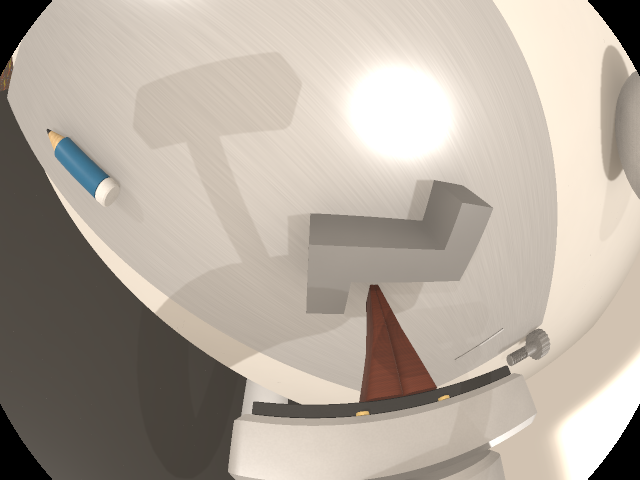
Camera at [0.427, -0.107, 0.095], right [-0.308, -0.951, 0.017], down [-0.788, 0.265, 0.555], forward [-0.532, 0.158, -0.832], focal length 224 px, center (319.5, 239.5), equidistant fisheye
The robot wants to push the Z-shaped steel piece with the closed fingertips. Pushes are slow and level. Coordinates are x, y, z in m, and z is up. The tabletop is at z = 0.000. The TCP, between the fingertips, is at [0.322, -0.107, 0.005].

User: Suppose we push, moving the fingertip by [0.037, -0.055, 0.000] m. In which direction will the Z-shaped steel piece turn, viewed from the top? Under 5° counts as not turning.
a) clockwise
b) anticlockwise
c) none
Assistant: b

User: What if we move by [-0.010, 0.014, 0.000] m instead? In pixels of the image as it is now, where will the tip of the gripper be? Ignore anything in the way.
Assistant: [353, 307]

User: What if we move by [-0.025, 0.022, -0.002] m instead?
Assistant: [346, 320]
